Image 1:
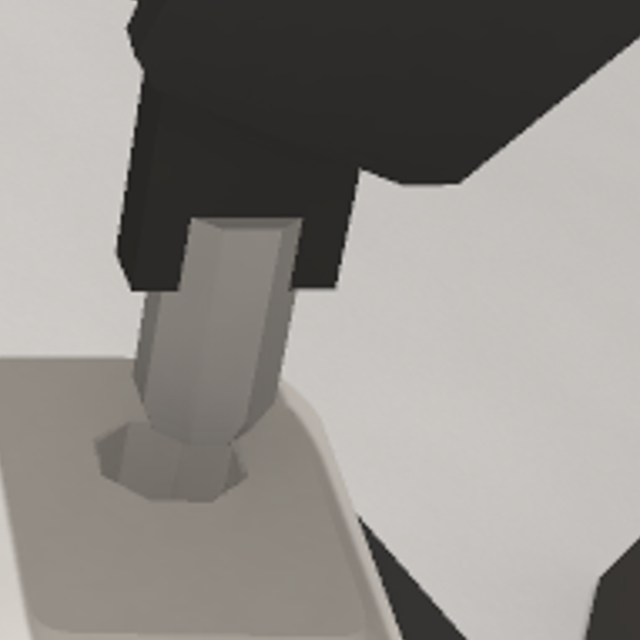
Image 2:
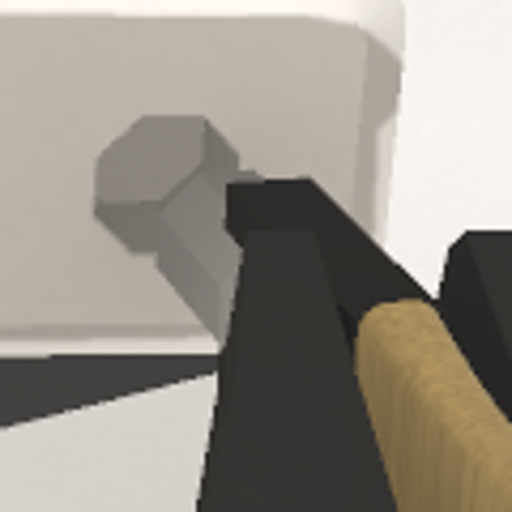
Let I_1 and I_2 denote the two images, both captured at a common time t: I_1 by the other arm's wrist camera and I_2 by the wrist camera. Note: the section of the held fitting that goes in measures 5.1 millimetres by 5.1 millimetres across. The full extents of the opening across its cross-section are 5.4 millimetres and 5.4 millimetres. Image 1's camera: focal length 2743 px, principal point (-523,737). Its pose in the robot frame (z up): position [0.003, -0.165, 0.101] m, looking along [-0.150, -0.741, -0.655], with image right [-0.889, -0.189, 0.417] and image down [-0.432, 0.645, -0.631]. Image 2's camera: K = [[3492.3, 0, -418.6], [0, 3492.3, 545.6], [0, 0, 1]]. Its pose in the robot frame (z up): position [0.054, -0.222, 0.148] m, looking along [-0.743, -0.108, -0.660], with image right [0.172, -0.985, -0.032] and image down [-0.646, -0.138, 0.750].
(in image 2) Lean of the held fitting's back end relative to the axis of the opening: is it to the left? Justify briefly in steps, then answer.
Leading end at (213,224)
20 mm back along its center line: (386,419)
If it were straight, that would be at (341,422)
The difference has a component of 45.8 px to the right
At about 30.38 px/mm, that's 45.8 / 30.38 = 1.5 mm
Its back end leans asin(1.5 / 20) = 4° that way, so its leading end points to the left
Final answer: No

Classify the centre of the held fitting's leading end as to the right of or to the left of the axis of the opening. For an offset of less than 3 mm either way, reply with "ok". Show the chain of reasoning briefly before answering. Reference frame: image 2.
Leading end at (213,224), opening at (167,187)
Gap along the axis ≈ 0.7 mm
Pushed straight in, it lands at (209,218)
Its miss has a component of 44.3 px to the right
Scale that way ≈ 26.18 px/mm
Offset = 44.3 / 26.18 = 1.7 mm
Final answer: ok

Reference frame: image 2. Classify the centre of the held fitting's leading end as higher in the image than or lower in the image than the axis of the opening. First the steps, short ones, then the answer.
Leading end at (213,224), opening at (167,187)
Gap along the axis ≈ 0.7 mm
Pushed straight in, it lands at (209,218)
Its miss has a component of 31.8 px toward the bottom of the picture
Scale that way ≈ 25.22 px/mm
Offset = 31.8 / 25.22 = 1.3 mm
Final answer: Lower
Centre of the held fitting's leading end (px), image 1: (197,420)
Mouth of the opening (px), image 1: (169,458)
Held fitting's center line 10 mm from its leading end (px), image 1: (239,184)
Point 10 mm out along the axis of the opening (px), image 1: (215,233)
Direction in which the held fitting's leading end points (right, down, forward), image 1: [0.00, 0.80, 0.60]
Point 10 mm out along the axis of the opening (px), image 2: (223,276)
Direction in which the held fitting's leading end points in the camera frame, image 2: [-0.12, -0.40, 0.91]
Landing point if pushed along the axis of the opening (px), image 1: (194,434)
